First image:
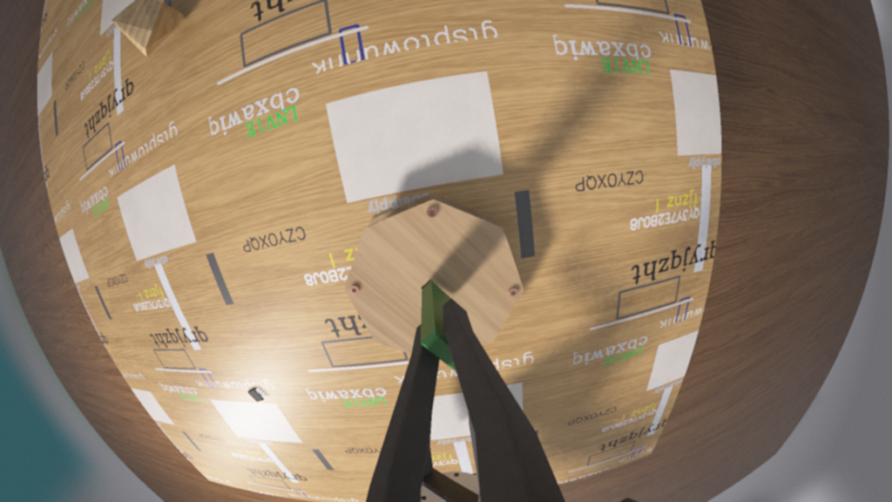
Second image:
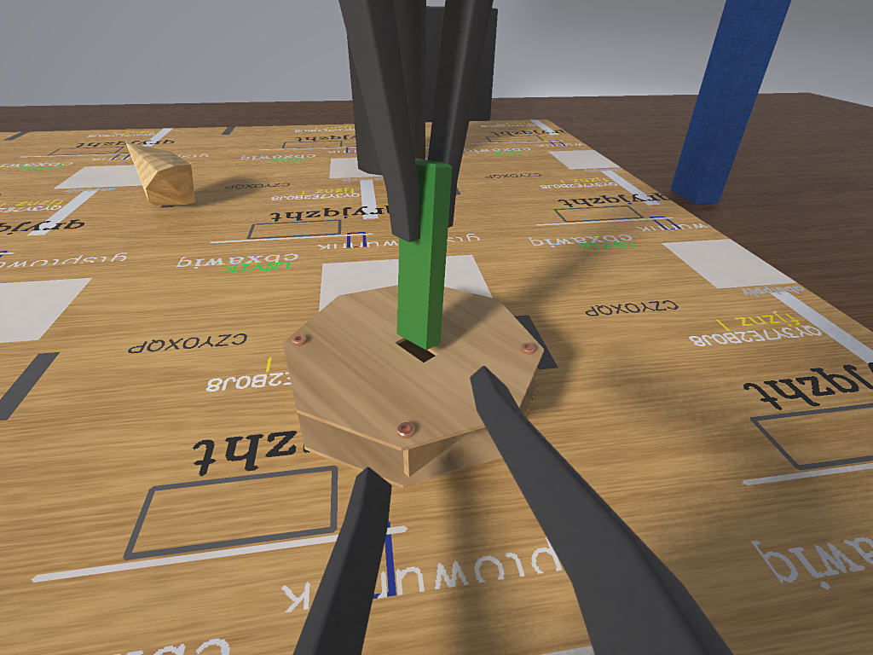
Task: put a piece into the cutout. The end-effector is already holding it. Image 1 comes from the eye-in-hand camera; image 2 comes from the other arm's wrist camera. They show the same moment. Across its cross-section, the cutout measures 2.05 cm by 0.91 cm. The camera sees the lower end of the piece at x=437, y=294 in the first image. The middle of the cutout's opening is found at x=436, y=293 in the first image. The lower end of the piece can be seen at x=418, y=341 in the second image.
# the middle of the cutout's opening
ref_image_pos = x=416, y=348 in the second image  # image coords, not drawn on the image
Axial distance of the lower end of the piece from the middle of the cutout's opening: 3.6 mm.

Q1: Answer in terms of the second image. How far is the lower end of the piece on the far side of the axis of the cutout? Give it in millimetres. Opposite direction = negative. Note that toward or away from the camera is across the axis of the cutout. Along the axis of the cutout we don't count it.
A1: 0.9
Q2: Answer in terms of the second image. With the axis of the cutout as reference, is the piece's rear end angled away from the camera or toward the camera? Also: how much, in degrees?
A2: 10.2 degrees away
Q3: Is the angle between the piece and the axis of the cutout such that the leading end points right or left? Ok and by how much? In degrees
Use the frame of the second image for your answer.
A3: 3.0 degrees left
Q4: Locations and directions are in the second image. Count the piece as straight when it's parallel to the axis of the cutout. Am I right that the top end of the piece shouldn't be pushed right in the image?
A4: Yes
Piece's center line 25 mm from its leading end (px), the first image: x=439, y=307
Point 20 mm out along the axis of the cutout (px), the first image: x=436, y=308
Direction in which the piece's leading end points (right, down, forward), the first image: [-0.07, -0.18, 0.98]
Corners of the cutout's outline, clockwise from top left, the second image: x=394, y=342, x=409, y=334, x=438, y=354, x=423, y=362
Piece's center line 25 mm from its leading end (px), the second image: x=420, y=290
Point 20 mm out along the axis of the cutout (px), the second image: x=415, y=312
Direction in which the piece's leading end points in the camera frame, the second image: [-0.06, 0.91, 0.42]
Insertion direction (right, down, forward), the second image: [-0.01, 0.82, 0.58]
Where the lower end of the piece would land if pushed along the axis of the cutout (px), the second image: x=418, y=347
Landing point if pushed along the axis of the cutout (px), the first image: x=437, y=292
